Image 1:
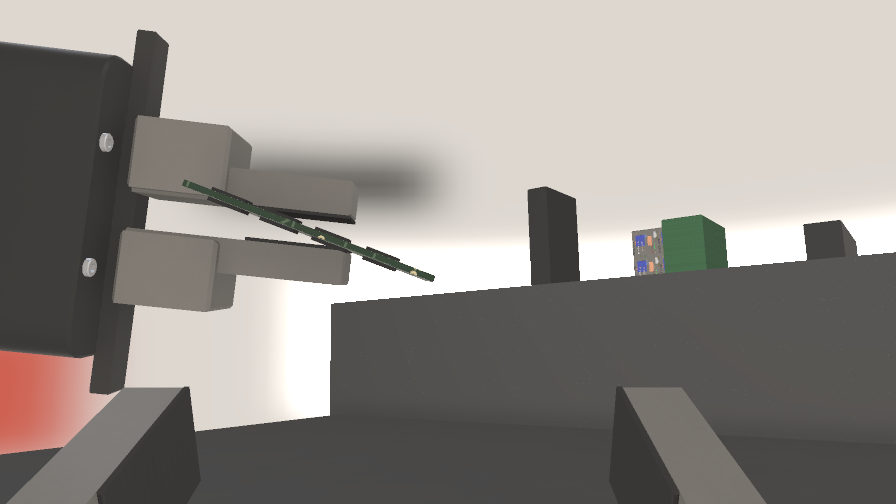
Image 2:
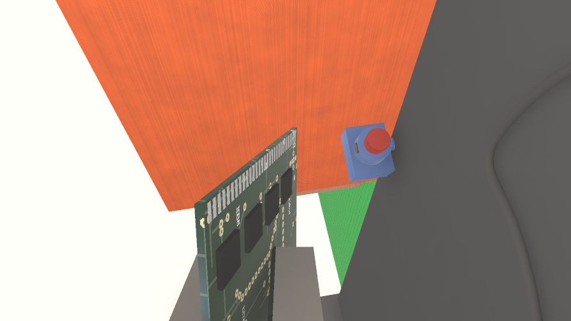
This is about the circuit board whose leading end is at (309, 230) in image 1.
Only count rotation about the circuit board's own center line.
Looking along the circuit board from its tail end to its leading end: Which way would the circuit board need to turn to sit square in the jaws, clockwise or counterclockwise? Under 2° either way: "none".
clockwise

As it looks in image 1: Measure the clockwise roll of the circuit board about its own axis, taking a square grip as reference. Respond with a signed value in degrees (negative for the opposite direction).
+15

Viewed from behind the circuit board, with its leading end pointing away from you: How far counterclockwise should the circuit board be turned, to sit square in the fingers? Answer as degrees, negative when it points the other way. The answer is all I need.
-15

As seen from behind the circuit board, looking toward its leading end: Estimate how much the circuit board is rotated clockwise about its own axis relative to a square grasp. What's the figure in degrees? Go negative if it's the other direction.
-15
